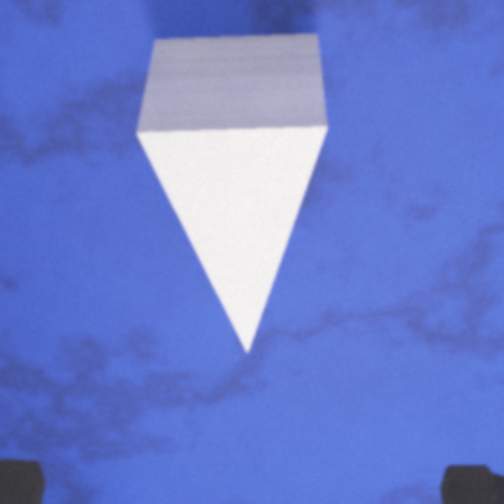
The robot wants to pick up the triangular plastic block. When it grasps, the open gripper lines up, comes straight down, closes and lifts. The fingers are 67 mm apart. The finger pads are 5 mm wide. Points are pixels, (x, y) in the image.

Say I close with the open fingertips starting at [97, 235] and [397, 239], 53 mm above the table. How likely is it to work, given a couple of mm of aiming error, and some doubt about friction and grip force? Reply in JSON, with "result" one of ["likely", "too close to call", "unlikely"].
{"result": "unlikely"}
